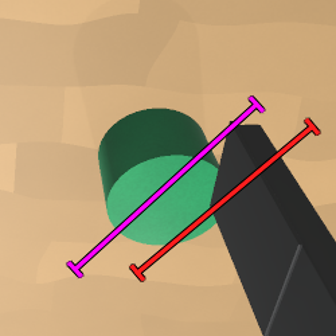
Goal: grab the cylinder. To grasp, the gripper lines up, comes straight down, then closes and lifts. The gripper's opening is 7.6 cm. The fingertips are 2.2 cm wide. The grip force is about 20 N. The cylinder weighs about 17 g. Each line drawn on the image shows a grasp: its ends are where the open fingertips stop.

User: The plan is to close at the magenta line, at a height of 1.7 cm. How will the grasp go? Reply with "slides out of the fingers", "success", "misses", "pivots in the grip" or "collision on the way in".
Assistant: success
